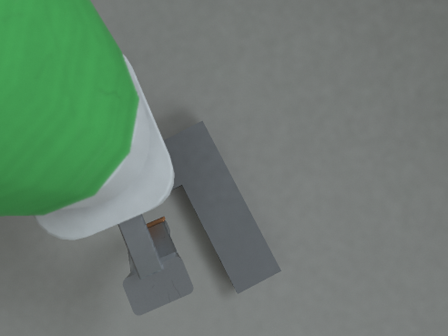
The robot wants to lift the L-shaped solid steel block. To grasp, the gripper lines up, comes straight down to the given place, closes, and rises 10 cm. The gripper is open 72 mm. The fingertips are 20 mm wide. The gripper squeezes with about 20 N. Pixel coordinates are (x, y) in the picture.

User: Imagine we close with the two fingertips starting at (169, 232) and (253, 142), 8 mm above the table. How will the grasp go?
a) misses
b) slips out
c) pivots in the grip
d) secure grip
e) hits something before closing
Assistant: d
